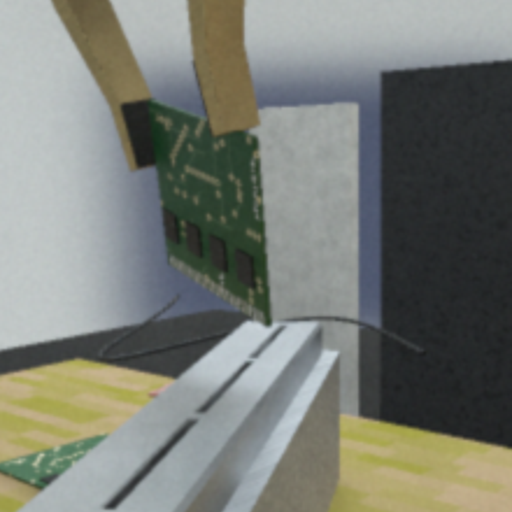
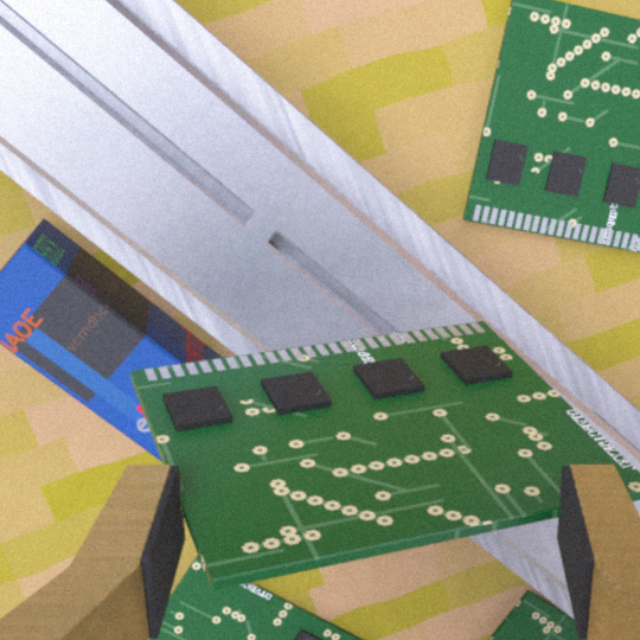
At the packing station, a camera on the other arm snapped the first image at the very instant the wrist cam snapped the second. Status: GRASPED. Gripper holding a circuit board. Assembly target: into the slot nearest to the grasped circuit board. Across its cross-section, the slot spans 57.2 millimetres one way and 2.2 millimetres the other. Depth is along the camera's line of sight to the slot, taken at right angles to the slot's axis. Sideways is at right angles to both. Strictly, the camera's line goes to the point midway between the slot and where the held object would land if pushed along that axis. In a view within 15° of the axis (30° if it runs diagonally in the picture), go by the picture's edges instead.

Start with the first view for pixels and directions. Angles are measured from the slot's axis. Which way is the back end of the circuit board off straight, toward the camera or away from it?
Toward the camera, by 16°.
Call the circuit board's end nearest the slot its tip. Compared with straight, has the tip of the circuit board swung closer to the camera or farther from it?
farther
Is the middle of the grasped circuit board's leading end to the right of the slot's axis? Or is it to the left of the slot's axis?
left
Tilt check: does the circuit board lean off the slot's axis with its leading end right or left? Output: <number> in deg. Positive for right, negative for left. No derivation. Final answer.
+4
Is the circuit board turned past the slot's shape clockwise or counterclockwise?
counterclockwise
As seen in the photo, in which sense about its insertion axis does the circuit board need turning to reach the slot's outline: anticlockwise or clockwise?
clockwise
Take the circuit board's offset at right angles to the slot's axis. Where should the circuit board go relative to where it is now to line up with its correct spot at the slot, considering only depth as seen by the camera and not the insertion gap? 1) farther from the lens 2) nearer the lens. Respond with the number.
2
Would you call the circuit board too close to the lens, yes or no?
No
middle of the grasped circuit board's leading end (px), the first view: (216,293)
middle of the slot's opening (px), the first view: (227,384)
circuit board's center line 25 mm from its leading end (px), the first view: (207,209)
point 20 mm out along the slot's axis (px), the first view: (225,311)
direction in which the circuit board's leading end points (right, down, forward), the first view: [0.07, 0.89, 0.45]
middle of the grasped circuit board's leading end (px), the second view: (316,348)
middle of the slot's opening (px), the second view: (397,341)
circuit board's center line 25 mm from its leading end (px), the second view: (372,428)
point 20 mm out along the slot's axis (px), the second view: (417,376)
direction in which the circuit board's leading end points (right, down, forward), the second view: [-0.37, -0.42, 0.83]
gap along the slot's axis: 22 mm
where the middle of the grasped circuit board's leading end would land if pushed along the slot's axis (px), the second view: (303,312)
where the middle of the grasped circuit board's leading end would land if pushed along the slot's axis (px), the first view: (218,370)
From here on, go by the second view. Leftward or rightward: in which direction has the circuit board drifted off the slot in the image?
Leftward
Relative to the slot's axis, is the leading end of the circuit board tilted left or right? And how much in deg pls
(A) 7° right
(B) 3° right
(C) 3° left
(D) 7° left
D
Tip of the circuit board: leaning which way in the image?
Left
